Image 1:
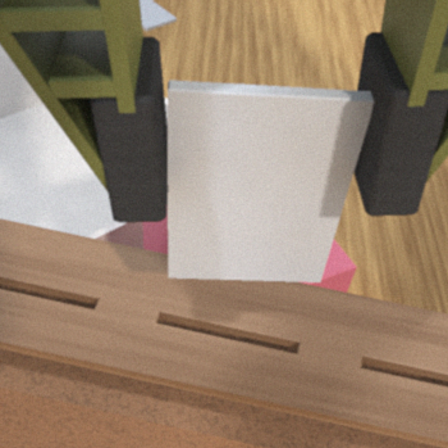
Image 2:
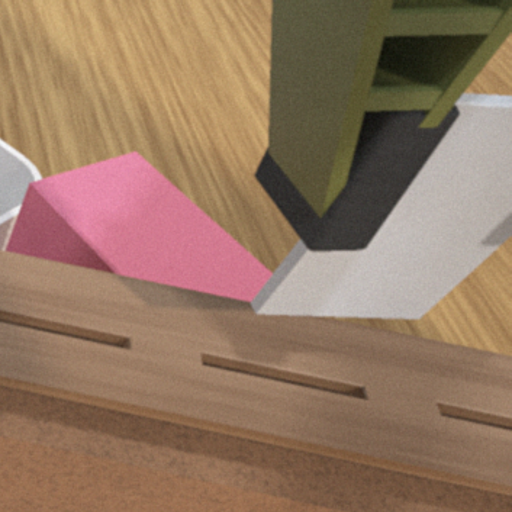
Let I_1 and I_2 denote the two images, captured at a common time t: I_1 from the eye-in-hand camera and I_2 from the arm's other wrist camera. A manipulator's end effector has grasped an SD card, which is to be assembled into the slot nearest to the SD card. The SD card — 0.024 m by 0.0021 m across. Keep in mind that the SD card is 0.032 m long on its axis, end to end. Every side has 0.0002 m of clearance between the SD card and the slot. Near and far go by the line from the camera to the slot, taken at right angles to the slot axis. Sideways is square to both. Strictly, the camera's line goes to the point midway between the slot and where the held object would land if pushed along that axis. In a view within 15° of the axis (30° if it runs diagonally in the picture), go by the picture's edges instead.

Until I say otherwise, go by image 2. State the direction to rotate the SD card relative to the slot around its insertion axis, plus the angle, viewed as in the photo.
clockwise, 13°

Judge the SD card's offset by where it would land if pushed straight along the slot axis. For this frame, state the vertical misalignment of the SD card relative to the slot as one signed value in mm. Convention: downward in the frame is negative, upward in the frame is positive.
+1.3 mm

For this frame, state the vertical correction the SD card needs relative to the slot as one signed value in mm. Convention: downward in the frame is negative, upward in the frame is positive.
-1.3 mm

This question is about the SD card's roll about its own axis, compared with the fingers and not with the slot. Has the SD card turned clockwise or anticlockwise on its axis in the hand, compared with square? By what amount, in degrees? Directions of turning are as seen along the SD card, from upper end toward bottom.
0°

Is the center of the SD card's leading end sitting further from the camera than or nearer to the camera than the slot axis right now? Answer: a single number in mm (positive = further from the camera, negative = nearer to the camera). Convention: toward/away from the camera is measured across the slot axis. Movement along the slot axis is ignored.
3.2

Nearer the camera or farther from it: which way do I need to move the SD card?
Nearer the camera.

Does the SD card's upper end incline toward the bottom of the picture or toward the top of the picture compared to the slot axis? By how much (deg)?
Up, 2°

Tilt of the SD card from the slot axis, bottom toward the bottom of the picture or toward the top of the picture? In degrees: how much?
Down, 2°

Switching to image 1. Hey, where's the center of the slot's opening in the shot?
(227, 331)

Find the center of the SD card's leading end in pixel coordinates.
(244, 276)

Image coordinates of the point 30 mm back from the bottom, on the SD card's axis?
(269, 105)

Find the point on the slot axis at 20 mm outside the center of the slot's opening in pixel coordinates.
(240, 251)

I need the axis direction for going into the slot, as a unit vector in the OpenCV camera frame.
[-0.09, 0.59, 0.81]

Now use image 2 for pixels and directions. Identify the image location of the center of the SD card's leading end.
(334, 311)

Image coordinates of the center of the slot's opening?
(283, 375)

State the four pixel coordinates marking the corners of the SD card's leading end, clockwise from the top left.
(249, 303), (410, 308), (418, 320), (255, 315)

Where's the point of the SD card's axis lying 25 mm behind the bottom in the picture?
(477, 159)

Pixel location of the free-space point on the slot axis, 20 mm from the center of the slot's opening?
(377, 283)

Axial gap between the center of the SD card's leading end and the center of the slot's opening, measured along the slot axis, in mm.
11.1 mm

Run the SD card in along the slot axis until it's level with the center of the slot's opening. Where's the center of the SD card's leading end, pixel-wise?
(286, 359)

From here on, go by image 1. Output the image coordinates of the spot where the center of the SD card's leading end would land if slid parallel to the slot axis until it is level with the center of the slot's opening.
(237, 318)

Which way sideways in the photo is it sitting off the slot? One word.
right

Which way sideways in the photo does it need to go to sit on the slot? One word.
left
